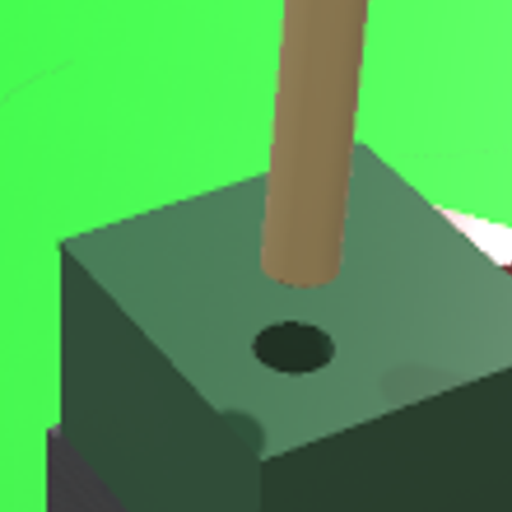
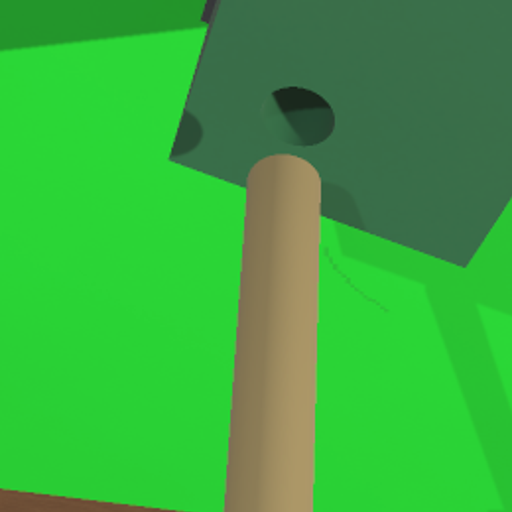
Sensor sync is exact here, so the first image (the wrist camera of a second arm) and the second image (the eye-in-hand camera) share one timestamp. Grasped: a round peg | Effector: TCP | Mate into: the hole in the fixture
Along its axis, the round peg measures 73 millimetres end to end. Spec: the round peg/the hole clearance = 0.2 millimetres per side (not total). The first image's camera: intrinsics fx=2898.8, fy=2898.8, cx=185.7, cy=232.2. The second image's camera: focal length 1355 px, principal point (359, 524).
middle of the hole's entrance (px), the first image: (293, 347)
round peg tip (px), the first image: (299, 269)
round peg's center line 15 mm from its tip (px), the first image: (314, 123)
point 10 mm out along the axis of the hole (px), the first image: (298, 262)
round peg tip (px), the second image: (284, 181)
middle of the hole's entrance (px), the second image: (298, 117)
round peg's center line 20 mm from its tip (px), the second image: (277, 328)
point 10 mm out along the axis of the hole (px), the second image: (282, 185)
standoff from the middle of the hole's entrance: 9 mm
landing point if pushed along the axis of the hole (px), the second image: (298, 118)
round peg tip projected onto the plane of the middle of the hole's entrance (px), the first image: (295, 348)
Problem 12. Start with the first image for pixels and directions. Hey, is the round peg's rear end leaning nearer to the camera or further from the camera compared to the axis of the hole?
further
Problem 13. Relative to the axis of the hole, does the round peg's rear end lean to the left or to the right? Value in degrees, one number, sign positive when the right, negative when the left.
2
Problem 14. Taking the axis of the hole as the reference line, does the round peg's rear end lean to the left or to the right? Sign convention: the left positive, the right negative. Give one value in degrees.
-2
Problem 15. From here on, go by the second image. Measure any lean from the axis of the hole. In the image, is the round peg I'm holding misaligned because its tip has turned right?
No
